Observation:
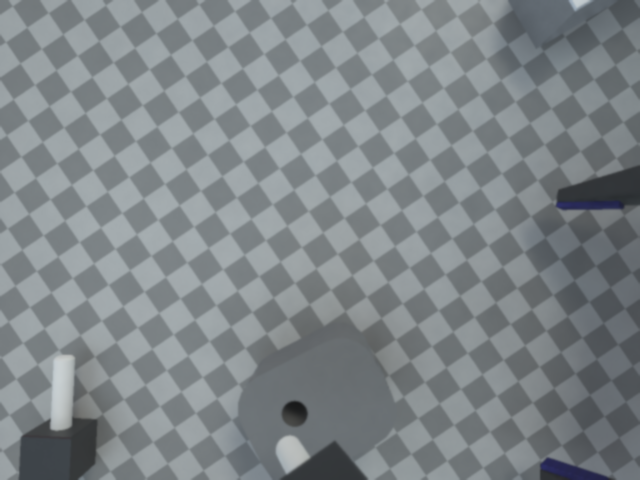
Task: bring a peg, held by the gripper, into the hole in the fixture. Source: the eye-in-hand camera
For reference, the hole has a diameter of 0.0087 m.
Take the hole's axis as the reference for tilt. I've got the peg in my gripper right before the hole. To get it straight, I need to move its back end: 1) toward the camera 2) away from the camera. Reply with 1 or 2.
2
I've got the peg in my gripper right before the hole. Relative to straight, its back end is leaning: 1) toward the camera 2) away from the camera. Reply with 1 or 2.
1
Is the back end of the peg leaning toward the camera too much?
Yes
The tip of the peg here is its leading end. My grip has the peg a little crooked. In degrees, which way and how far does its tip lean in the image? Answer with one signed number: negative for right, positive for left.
19°
